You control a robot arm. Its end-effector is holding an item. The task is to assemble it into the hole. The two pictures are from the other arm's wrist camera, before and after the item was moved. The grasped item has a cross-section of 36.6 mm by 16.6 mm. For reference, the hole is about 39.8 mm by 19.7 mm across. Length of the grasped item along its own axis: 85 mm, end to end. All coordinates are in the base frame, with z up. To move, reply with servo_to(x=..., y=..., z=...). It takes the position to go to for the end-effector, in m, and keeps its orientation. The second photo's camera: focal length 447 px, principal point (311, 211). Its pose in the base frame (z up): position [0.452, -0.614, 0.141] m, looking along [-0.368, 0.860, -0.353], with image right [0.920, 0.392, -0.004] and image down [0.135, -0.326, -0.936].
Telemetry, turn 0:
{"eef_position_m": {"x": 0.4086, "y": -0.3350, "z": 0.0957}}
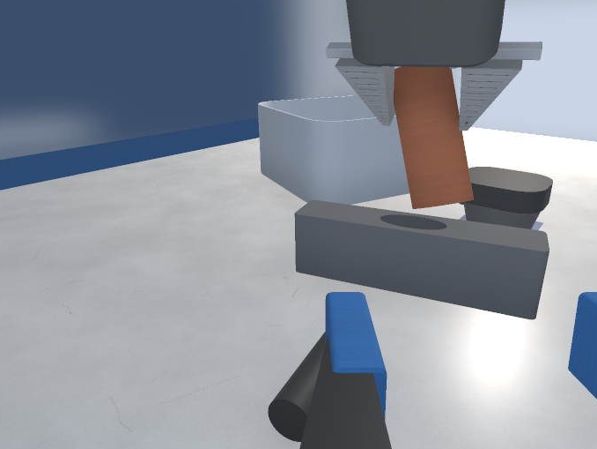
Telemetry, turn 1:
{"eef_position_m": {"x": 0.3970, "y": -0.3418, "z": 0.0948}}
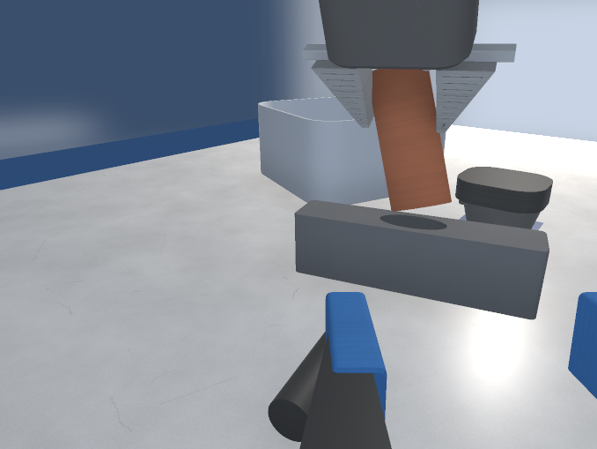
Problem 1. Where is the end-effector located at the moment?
{"x": 0.3970, "y": -0.3418, "z": 0.0948}
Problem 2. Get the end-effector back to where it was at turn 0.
servo_to(x=0.4086, y=-0.3350, z=0.0957)
